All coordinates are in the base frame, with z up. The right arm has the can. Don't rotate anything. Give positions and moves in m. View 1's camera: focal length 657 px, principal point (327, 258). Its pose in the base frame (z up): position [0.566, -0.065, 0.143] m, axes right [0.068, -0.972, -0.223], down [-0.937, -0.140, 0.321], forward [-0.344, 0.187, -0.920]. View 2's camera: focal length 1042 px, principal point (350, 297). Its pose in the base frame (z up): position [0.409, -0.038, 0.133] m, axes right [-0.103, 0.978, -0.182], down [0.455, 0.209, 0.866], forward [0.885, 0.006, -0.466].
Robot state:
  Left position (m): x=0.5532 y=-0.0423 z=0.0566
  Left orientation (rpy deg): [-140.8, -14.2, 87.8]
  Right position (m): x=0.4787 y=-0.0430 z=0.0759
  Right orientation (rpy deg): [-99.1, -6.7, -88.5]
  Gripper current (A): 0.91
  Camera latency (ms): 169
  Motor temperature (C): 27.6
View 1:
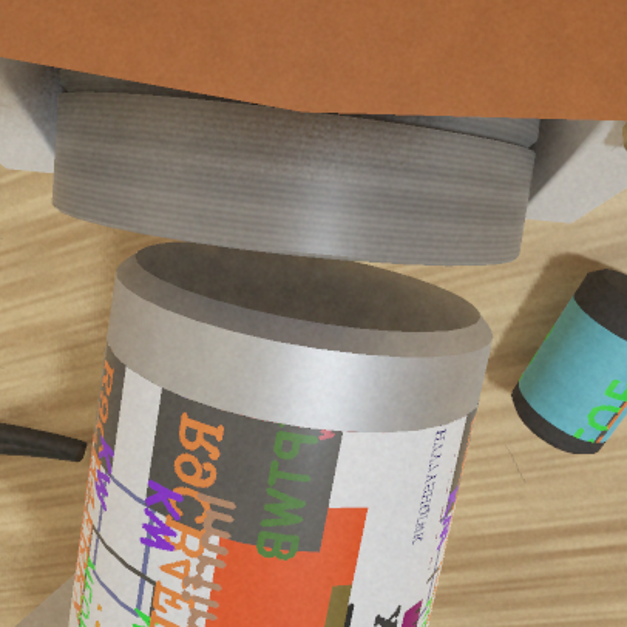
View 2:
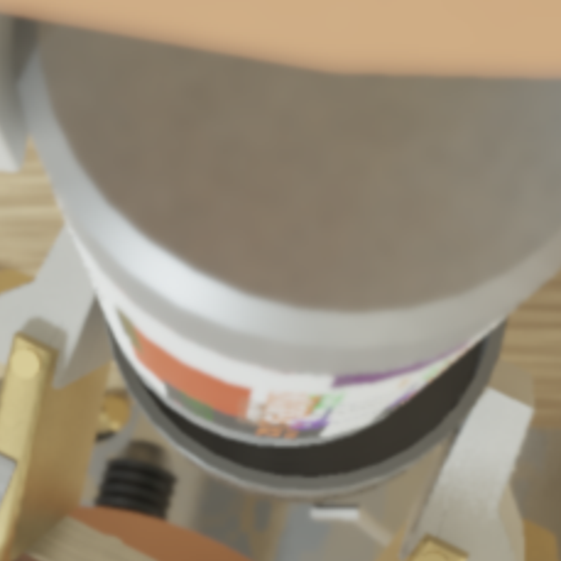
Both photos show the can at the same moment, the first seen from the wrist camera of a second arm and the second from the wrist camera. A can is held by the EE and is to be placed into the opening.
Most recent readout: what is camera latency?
169 ms
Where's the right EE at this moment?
x=0.4787 y=-0.0430 z=0.0759
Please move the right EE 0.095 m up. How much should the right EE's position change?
x=0.0000 y=0.0000 z=0.0950
